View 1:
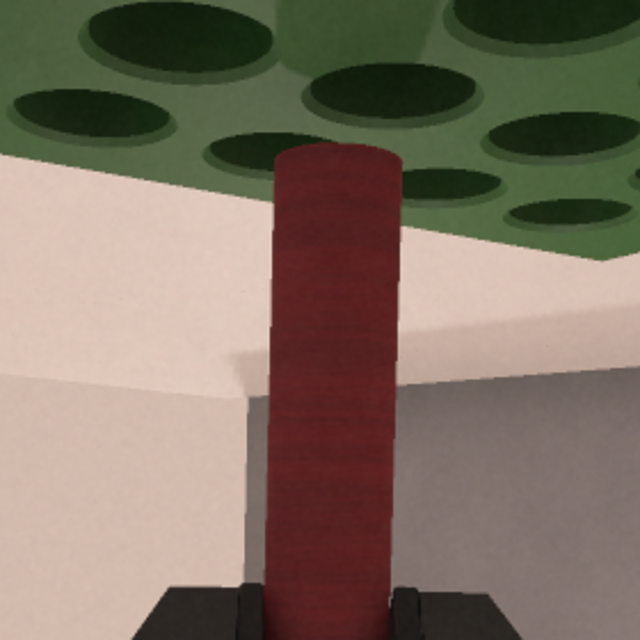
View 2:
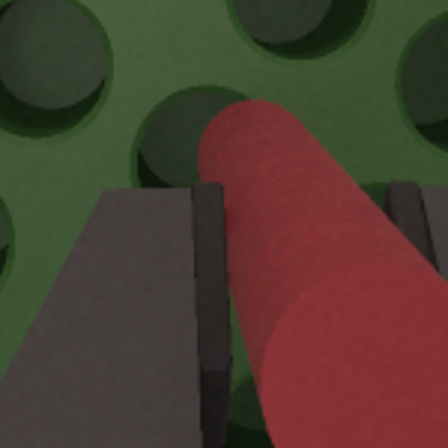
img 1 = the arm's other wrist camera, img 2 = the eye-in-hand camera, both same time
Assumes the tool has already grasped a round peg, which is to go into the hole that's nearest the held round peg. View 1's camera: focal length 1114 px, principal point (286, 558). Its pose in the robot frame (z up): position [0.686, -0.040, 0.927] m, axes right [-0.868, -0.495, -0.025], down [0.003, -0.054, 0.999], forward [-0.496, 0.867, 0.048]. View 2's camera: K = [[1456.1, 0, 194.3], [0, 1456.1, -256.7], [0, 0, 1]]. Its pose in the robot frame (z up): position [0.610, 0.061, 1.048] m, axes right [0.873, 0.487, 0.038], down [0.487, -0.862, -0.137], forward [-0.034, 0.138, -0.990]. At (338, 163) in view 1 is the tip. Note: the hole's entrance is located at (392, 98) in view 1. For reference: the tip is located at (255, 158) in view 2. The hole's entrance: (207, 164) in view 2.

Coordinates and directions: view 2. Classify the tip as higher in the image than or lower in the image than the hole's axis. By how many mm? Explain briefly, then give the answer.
Tip at (255, 158), hole at (207, 164)
Gap along the axis ≈ 5.4 mm
Pushed straight in, it lands at (251, 151)
Its miss has a component of 13.2 px up in the image
Scale that way ≈ 9.8 px/mm
Offset = 13.2 / 9.8 = 1.3 mm
=> 1.3 mm higher

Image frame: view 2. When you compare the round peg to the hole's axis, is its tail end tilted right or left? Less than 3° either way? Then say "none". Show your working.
Tip at (255, 158)
50 mm back along its center line: (313, 265)
If it were straight, that would be at (313, 265)
The difference has a component of 0.0 px left
At about 14.75 px/mm, that's 0.0 / 14.75 = 0.0 mm
Its tail end leans asin(0.0 / 50) = 0° that way
=> none
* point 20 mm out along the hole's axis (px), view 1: (385, 323)
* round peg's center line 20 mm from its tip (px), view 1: (332, 384)
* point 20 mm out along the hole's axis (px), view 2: (217, 197)
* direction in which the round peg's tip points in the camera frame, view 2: [-0.04, 0.14, 0.99]
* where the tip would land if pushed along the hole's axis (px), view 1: (340, 102)
